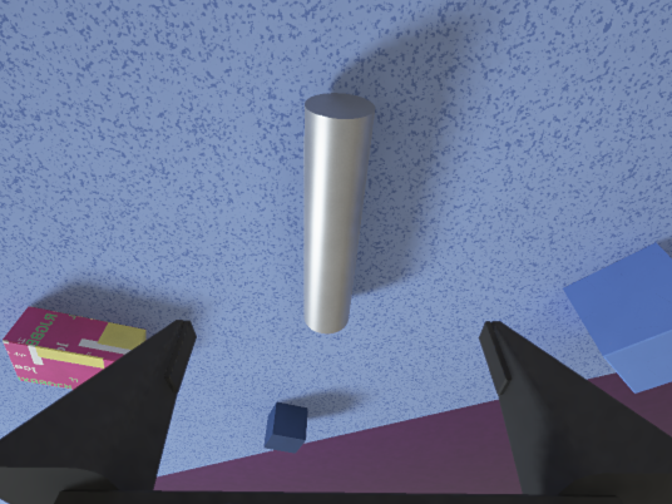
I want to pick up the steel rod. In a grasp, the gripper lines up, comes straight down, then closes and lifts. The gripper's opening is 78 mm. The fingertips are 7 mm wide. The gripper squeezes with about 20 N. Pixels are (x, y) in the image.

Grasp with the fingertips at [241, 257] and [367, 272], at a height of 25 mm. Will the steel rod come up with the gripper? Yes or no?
No
